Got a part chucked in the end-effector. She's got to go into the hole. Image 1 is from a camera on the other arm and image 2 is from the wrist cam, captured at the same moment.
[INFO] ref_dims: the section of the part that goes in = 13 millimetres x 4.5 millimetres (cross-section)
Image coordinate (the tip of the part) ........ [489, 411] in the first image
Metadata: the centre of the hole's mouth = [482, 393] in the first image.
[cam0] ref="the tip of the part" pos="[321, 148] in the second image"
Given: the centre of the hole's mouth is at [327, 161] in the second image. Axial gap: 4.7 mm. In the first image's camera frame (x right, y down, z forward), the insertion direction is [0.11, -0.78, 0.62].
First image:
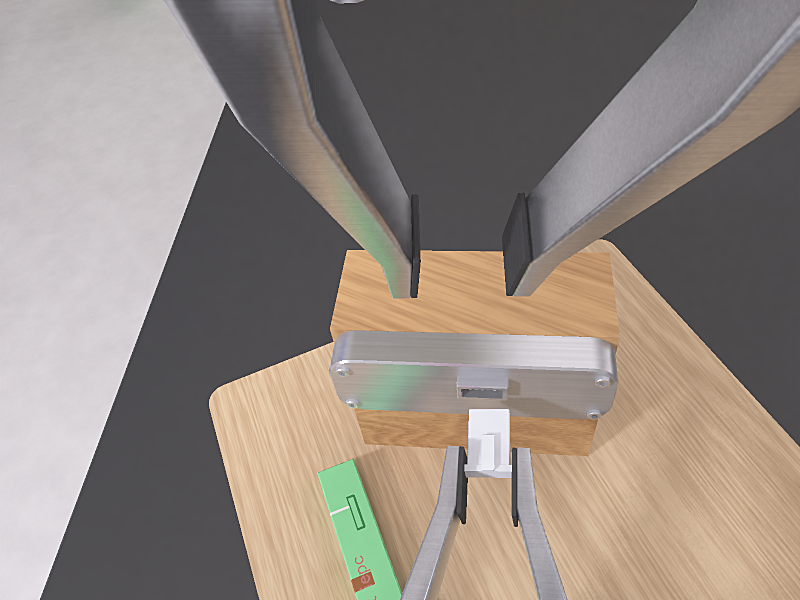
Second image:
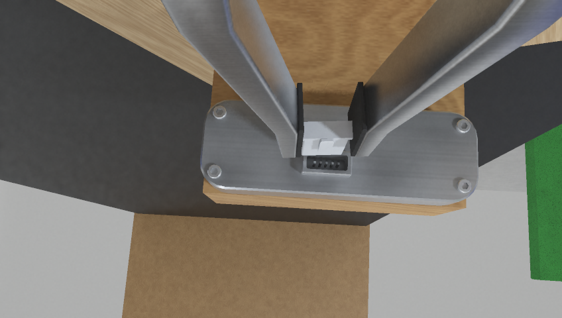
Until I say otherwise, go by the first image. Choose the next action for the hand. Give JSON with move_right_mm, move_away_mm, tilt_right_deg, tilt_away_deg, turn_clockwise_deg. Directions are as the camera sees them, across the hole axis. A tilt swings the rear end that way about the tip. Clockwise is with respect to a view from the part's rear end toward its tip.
{"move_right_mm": -2.5, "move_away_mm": -3.4, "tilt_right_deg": -1, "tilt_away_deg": -2, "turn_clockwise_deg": 5}
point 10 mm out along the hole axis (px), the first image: [481, 420]
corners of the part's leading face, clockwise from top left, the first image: [468, 408], [509, 408], [510, 415], [470, 415]
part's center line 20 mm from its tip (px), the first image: [488, 470]
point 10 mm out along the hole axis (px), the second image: [330, 155]
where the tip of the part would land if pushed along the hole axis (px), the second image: [320, 151]
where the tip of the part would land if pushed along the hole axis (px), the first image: [489, 399]
